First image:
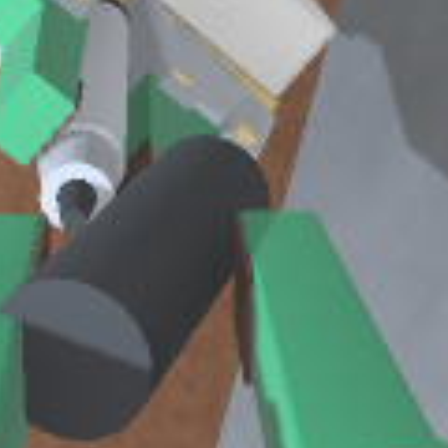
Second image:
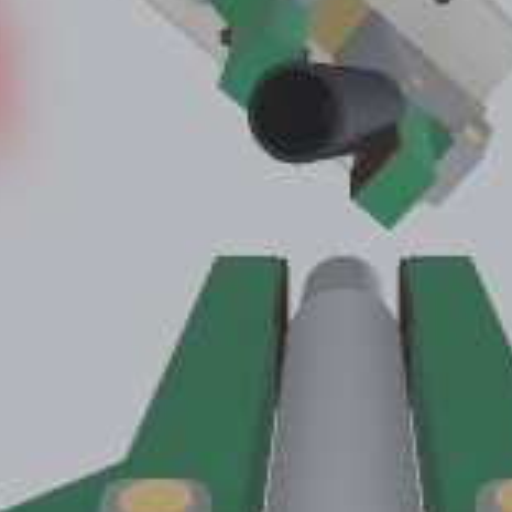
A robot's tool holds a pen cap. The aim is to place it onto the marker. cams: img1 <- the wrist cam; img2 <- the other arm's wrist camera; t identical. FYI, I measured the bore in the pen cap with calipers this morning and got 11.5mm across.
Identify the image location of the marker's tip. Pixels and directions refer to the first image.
(73, 221)
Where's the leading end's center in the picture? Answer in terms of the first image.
(208, 195)
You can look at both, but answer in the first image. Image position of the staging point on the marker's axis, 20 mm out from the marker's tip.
(64, 286)
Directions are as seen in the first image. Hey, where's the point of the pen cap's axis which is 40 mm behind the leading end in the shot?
(78, 348)
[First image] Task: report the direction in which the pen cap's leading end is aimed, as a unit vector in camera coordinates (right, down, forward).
[0.30, -0.27, 0.91]
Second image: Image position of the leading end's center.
(295, 112)
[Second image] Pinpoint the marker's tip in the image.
(343, 267)
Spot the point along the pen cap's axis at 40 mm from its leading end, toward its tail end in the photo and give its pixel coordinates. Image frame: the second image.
(362, 110)
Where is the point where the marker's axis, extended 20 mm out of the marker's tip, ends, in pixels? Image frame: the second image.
(343, 218)
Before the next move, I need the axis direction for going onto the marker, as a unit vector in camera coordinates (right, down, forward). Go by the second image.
[0.00, 0.31, -0.95]
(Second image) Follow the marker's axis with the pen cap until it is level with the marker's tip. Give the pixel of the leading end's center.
(290, 138)
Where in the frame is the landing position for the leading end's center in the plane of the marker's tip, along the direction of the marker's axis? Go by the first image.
(202, 155)
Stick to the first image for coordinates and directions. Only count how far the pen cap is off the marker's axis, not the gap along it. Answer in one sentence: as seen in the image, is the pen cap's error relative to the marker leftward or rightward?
Its error is rightward.
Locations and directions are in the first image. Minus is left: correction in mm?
-15 mm
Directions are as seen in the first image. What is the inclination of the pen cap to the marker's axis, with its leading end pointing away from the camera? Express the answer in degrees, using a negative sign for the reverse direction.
0
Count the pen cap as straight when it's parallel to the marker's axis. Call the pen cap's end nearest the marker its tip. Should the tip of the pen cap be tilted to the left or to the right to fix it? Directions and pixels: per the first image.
The tip should be tilted to the left.
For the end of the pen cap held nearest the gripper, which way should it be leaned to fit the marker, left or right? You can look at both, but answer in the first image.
right
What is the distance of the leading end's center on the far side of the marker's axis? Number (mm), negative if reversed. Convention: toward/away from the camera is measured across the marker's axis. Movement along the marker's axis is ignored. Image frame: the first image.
-8
